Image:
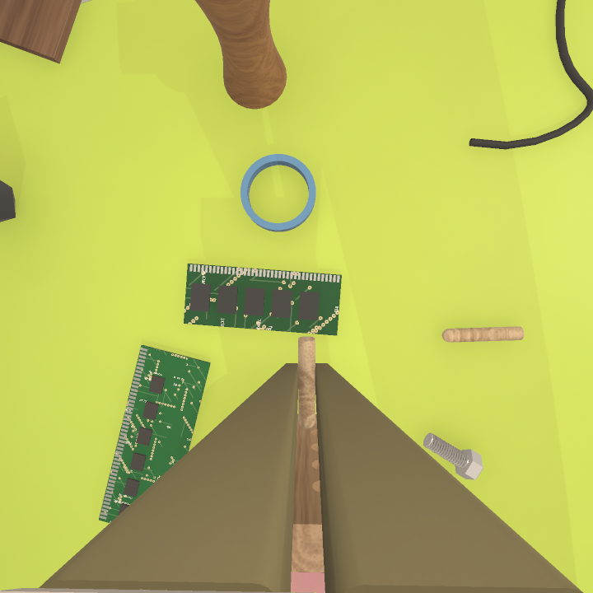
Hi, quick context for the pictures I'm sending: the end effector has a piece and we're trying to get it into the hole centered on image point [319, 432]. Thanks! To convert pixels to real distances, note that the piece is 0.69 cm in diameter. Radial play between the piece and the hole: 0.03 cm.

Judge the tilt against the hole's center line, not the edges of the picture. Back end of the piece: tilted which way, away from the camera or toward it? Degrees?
Toward the camera, 9°
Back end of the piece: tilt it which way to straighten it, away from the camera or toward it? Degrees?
Away from the camera, 9°
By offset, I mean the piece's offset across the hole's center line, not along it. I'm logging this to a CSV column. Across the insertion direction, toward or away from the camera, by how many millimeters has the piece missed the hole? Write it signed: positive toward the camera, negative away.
3.4
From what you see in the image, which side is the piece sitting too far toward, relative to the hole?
The left
